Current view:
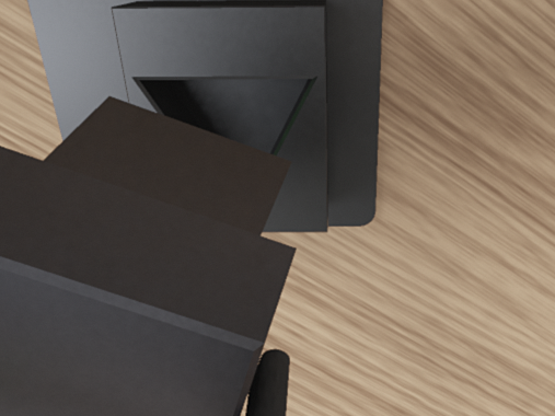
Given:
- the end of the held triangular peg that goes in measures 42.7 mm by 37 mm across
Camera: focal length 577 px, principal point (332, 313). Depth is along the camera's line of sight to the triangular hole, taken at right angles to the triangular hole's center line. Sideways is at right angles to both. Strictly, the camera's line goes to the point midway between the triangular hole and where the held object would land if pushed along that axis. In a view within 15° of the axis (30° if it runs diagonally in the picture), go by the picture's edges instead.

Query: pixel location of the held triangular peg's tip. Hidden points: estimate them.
(197, 171)

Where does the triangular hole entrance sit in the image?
(230, 131)

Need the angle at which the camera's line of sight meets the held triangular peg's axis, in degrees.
38°

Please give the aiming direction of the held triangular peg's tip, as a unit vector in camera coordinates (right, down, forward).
[0.16, -0.69, 0.71]

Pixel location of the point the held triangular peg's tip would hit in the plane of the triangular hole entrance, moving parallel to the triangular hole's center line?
(222, 131)

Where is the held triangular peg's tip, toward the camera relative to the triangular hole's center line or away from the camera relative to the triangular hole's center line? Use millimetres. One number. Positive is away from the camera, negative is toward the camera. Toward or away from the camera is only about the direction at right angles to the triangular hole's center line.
+1

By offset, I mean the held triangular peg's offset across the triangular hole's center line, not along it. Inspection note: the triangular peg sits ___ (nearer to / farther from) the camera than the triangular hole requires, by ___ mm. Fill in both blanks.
Farther from, 1 mm

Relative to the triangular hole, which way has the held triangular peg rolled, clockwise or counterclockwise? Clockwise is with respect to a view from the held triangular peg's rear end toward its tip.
Clockwise

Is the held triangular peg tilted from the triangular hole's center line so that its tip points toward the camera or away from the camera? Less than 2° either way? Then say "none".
Toward

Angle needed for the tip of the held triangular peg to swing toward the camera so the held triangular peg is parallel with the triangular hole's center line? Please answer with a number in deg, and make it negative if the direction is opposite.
-16
